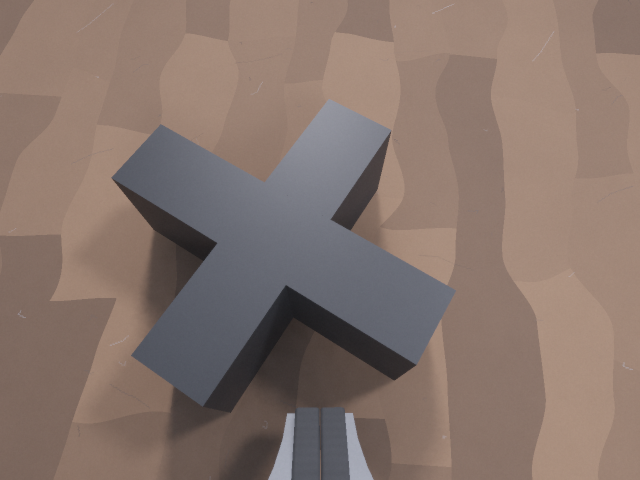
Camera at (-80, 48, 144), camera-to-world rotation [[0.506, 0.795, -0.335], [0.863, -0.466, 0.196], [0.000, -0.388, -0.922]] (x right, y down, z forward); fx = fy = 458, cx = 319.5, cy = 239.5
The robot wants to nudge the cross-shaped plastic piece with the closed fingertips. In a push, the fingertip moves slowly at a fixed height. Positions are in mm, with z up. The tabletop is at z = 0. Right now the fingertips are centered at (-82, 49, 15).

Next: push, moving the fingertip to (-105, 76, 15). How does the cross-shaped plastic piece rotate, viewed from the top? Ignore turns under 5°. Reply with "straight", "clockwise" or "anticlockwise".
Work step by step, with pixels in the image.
The push goes from (320, 423) to (362, 298).
In the image, it goes mostly up.
The center of mass is at (280, 255).
The push's line passes right of the center of mass.
Pushing up, right of the center of mass, turns it counterclockwise.
Answer: anticlockwise
